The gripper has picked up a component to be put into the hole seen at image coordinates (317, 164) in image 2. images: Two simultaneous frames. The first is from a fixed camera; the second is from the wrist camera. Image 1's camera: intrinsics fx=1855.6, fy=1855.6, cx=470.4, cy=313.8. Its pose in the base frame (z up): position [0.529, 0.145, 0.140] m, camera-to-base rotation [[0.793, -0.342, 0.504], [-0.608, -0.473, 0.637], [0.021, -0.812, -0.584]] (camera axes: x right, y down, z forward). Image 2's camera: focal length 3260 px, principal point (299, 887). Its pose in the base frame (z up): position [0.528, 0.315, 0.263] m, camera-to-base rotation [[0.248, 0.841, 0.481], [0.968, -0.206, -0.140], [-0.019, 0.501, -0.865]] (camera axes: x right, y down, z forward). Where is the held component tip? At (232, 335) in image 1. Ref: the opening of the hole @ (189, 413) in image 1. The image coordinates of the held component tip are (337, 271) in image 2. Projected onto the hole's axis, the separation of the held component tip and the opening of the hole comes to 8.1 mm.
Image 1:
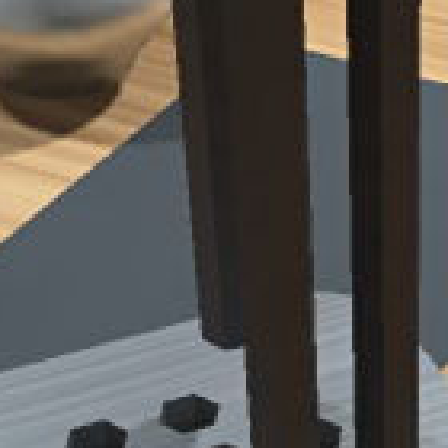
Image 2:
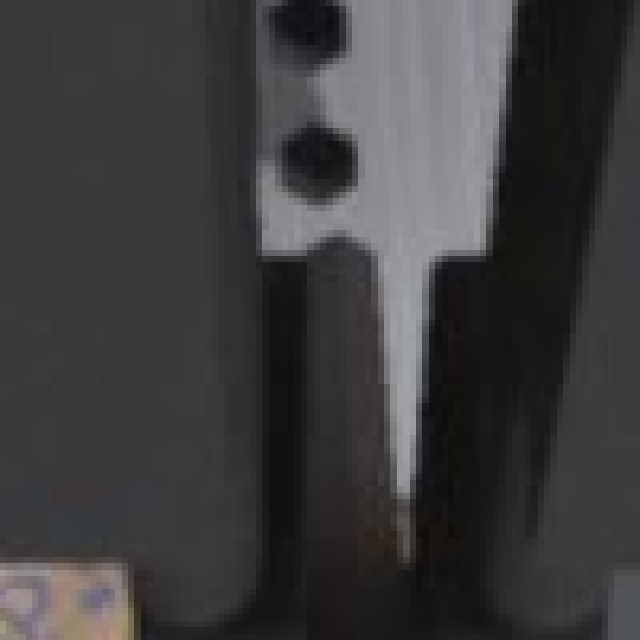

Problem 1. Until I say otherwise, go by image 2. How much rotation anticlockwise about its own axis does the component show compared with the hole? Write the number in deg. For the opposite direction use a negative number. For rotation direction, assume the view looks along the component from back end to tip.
-5
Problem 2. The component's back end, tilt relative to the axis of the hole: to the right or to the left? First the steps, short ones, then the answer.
Tip at (337, 271)
50 mm back along its center line: (352, 528)
If it were straight, that would be at (330, 529)
The difference has a component of 21.9 px to the right
At about 15.28 px/mm, that's 21.9 / 15.28 = 1.4 mm
Its back end leans asin(1.4 / 50) = 2° that way, so its tip points to the left
Answer: Right
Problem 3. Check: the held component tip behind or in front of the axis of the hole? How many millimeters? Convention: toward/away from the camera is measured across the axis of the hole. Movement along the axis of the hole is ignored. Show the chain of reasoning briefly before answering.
Image 2: tip at (337, 271), hole at (317, 164)
Image 1: tip at (232, 335), hole at (189, 413)
Let g be the gap along the axis, d the offset away from image 2's camera, and s the offset to the right in image 2
s ≈ 1.9 mm
In image 2 it looks 8.1 mm out along the axis: 0.3 g + 0.95 d - 0.01 s = 8.1
In image 1 it looks 8.2 mm out along the axis: 0.78 g + 0.12 d + 0.61 s = 8.2
Solving: g = 8.1 mm, d = 6.0 mm
Answer: Behind, 6.0 mm
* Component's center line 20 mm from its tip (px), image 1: (220, 179)
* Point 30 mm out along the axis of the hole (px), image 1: (169, 186)
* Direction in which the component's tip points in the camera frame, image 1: [-0.01, 0.83, 0.56]
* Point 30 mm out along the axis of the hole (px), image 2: (311, 293)
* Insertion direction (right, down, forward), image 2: [0.02, -0.50, 0.87]
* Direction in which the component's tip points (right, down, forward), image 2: [-0.01, -0.50, 0.87]
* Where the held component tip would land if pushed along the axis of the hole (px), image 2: (338, 237)
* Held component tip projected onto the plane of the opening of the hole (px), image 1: (236, 392)
